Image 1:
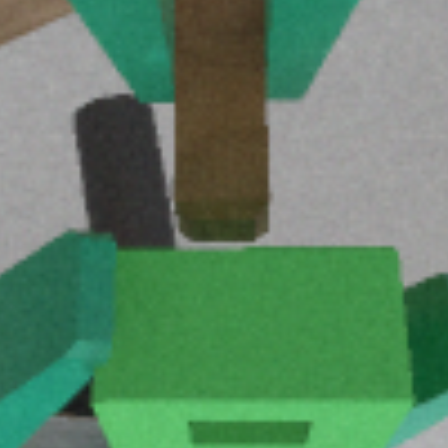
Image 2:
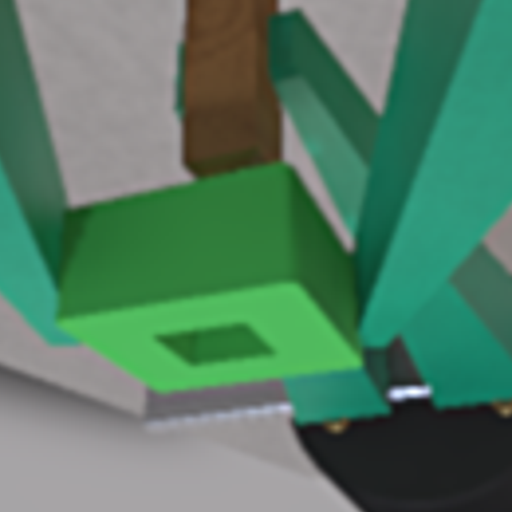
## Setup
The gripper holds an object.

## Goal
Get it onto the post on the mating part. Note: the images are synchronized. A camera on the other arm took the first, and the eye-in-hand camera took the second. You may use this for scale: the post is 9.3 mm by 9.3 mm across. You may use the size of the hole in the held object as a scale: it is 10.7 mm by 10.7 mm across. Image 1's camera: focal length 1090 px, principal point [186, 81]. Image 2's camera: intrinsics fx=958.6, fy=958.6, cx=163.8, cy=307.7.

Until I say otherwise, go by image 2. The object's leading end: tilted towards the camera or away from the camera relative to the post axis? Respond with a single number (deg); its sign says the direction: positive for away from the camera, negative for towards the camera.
-2
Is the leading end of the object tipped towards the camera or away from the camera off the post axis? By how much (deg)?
towards, 2 degrees
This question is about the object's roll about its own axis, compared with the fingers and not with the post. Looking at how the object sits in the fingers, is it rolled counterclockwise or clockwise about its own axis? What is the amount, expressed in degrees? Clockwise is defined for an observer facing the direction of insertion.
counterclockwise, 21 degrees
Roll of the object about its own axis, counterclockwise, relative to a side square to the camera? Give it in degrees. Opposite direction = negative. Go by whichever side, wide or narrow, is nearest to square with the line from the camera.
22
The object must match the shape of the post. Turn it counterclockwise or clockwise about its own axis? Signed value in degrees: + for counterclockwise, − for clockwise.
1
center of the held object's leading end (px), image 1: [245, 294]
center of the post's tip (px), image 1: [222, 230]
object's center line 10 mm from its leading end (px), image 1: [248, 399]
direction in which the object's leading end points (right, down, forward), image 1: [0.00, -0.87, 0.49]
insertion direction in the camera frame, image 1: [0.00, -0.89, 0.46]
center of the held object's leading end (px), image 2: [215, 237]
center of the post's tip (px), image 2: [234, 186]
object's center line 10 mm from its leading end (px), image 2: [216, 318]
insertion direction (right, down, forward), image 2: [0.03, -0.91, 0.41]
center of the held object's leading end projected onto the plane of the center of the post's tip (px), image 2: [215, 189]
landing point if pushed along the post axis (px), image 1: [244, 231]
